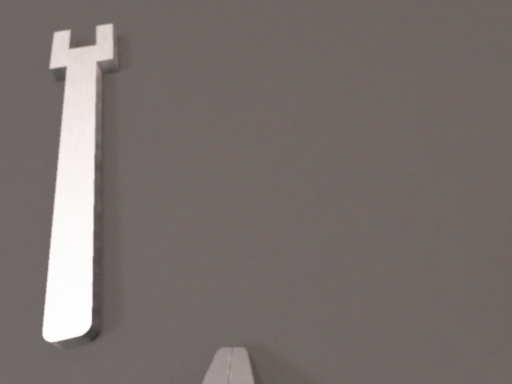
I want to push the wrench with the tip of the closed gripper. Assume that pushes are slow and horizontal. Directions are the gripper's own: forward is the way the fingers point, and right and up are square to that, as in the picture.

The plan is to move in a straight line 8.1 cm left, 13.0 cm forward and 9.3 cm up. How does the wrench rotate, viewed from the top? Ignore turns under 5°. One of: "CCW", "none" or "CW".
CCW
